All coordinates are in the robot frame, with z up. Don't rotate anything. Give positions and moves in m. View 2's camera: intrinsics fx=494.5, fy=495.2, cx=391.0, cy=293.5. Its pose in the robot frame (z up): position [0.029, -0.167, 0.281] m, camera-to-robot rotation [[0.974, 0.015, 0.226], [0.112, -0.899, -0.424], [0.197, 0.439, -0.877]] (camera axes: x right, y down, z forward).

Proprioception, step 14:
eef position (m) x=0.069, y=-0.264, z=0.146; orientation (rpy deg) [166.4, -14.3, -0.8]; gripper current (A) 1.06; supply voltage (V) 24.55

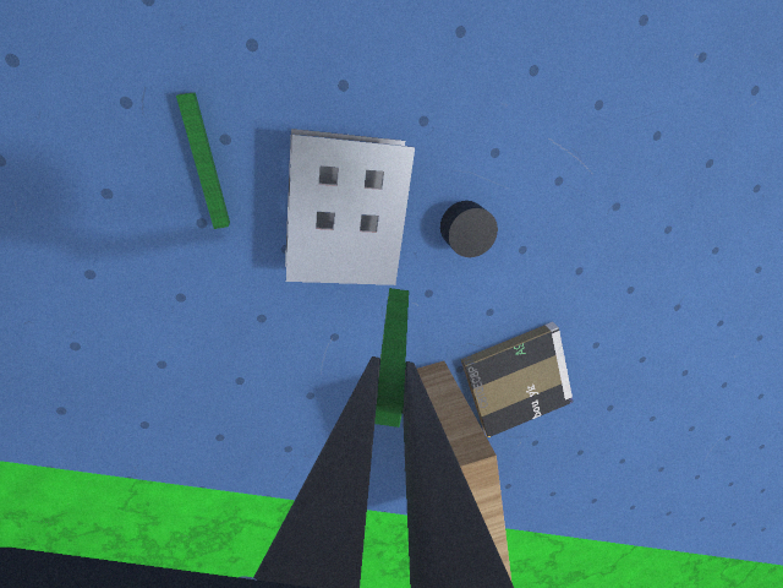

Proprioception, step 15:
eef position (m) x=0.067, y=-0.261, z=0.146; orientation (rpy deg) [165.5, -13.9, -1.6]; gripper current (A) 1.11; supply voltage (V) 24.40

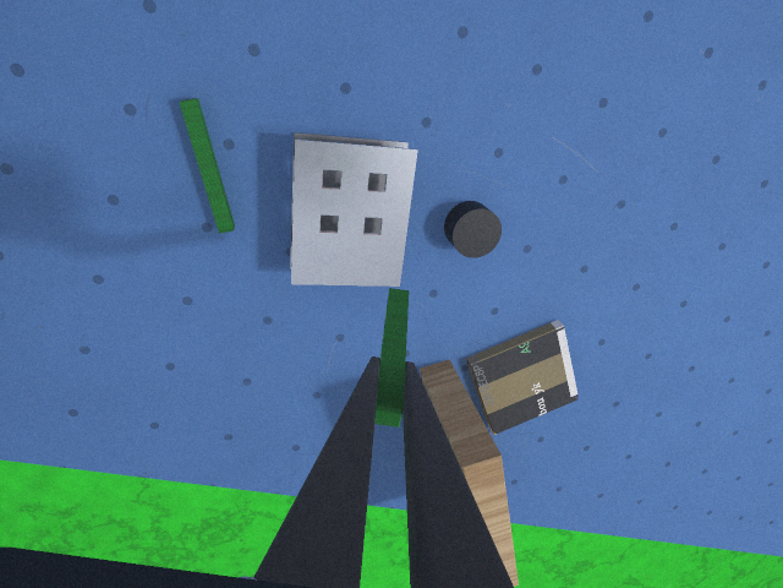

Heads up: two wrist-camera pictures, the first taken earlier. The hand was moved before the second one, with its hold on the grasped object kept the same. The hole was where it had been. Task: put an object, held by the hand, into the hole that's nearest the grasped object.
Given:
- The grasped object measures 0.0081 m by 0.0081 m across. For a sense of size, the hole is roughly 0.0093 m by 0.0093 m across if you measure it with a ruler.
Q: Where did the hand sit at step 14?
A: x=0.069, y=-0.264, z=0.146
